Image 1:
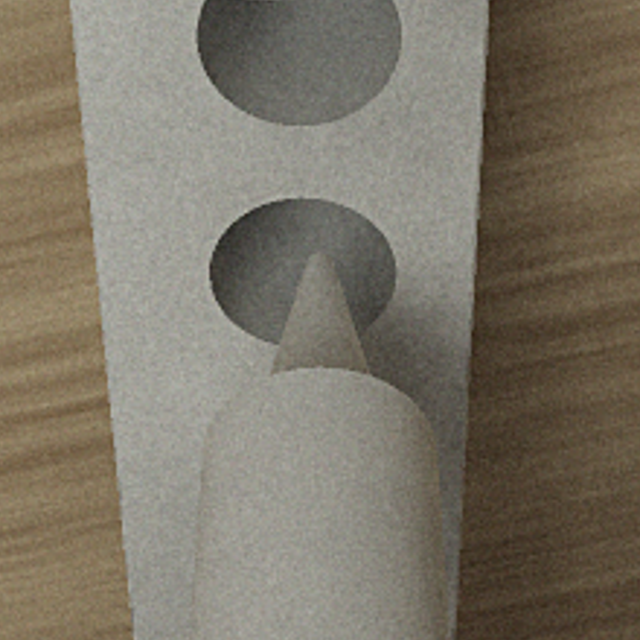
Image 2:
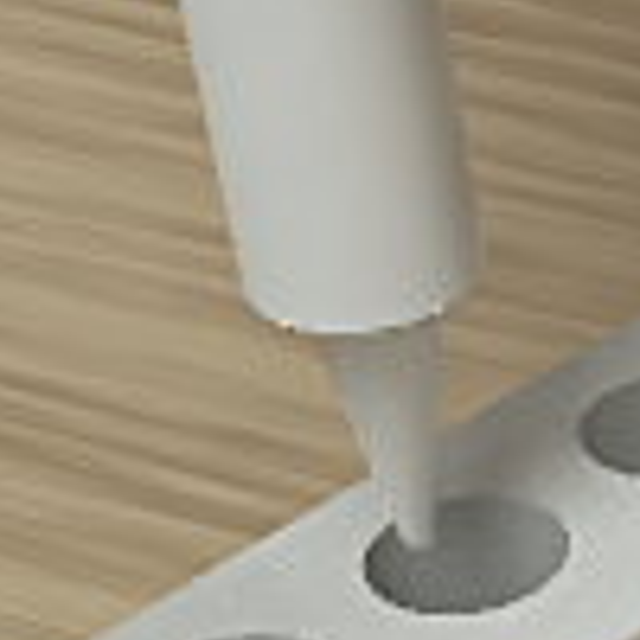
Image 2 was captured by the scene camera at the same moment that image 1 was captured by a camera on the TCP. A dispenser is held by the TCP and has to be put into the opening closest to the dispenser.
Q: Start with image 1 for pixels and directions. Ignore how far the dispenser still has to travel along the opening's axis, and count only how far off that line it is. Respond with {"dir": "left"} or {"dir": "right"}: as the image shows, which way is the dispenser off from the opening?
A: {"dir": "right"}
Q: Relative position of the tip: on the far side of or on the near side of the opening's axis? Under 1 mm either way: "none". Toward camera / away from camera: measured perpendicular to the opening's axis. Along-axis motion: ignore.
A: near side
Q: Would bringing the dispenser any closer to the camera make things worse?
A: Yes
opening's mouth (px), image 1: (303, 275)
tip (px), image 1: (320, 263)
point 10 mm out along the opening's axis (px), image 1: (302, 347)
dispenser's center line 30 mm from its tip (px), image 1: (320, 507)
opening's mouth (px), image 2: (466, 554)
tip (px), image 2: (418, 540)
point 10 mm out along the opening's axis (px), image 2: (447, 449)
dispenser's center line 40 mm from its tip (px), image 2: (328, 82)
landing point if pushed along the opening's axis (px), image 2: (423, 566)
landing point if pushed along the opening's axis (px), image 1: (320, 245)
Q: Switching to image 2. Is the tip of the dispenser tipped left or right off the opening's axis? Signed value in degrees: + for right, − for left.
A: 0.0
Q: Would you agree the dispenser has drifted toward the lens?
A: Yes
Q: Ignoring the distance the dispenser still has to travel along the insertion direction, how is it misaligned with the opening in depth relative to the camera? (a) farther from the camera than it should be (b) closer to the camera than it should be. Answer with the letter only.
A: b
